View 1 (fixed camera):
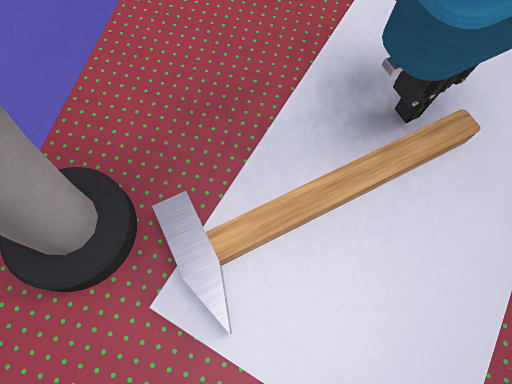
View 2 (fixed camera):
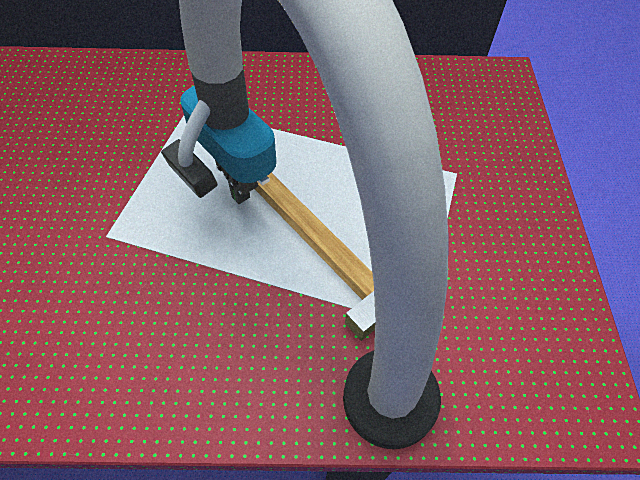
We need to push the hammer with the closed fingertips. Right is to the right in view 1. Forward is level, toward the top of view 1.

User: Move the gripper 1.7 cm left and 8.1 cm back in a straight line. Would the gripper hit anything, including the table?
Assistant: Yes
